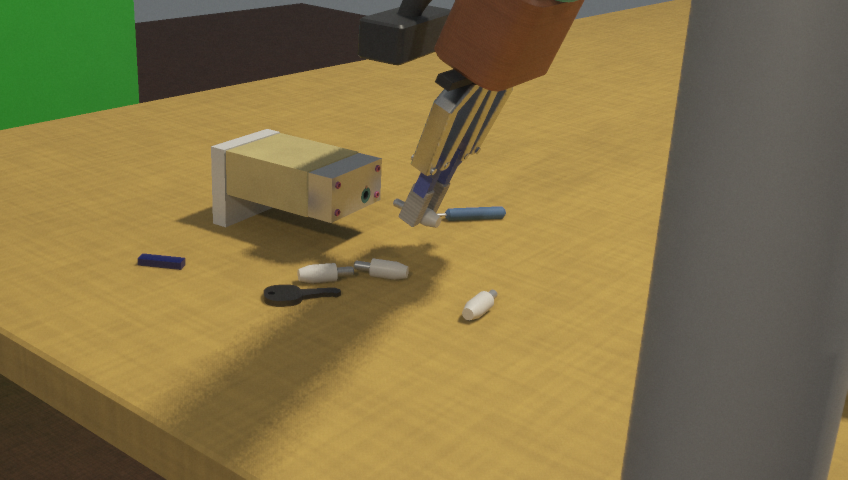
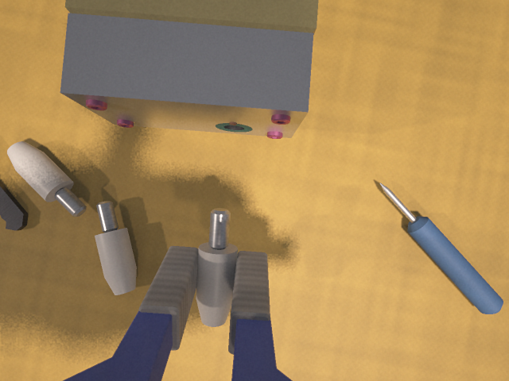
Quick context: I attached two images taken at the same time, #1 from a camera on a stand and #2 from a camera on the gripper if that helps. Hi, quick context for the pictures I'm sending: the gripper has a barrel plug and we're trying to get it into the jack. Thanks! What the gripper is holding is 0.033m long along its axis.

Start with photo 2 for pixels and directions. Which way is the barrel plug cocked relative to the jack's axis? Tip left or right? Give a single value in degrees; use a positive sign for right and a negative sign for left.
-0.7
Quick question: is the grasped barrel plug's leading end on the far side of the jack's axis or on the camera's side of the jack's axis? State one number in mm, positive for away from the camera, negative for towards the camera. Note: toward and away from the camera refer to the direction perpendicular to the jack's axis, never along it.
-1.4
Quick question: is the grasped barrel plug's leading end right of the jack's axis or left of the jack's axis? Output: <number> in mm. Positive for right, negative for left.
-1.9
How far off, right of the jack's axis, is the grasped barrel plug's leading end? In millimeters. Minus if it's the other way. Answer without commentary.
-1.9
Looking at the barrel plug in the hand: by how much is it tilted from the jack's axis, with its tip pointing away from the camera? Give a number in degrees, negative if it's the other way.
-10.6
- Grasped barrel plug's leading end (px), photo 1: (394, 201)
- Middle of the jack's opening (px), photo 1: (365, 195)
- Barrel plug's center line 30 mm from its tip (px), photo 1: (434, 220)
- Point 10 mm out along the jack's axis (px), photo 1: (378, 198)
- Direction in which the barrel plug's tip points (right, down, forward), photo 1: [-0.83, -0.41, 0.39]
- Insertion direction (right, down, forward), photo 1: [-0.85, -0.24, 0.46]
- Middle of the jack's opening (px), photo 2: (234, 127)
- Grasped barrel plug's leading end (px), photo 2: (220, 209)
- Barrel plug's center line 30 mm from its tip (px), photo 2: (214, 310)
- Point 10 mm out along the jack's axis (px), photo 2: (231, 162)
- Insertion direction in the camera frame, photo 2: [0.07, -1.00, 0.04]
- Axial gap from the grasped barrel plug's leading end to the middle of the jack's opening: 23.4 mm
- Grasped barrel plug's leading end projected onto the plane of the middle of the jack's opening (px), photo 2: (227, 126)
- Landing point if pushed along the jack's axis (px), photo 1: (364, 193)
